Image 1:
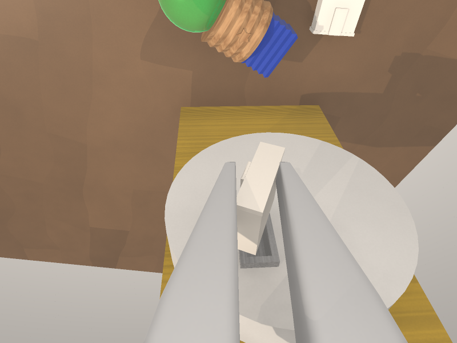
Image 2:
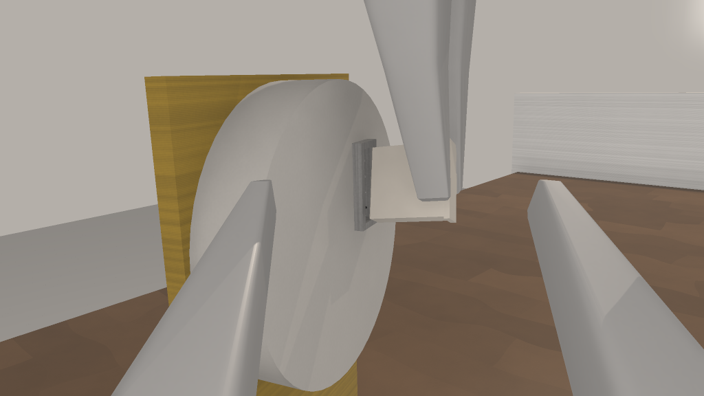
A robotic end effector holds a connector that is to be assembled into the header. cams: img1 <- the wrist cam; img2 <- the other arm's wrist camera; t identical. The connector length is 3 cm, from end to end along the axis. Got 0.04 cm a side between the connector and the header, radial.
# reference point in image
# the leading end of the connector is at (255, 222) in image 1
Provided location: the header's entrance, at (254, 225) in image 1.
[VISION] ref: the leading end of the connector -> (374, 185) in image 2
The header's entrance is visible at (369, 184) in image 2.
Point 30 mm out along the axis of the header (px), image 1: (262, 170)
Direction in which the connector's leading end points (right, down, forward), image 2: [-0.91, 0.05, 0.41]
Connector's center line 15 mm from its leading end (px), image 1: (258, 200)
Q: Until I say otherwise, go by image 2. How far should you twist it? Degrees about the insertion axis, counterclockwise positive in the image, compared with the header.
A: +24
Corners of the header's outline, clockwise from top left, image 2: (364, 149), (373, 146), (375, 217), (365, 223)
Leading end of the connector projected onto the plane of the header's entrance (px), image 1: (254, 225)
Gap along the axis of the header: 2.0 mm
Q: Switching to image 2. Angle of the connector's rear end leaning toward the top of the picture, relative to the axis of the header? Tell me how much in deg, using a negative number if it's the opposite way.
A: 6
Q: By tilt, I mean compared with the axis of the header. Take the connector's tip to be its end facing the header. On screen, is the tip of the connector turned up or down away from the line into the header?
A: down
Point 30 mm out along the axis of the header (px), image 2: (447, 189)
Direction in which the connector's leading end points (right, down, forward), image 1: [0.00, 0.66, 0.75]
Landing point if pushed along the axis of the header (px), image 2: (369, 185)
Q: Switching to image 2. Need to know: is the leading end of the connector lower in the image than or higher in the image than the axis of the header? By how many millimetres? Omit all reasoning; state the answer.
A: 0.2 mm lower
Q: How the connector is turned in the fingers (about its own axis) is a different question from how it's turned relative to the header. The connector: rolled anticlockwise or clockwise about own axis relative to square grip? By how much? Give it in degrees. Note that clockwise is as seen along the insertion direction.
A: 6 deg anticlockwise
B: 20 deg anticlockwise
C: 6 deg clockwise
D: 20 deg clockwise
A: D
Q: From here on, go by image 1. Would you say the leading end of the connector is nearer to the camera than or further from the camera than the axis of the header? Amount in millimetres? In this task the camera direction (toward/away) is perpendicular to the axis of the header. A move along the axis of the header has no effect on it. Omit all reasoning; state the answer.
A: 0.2 mm further
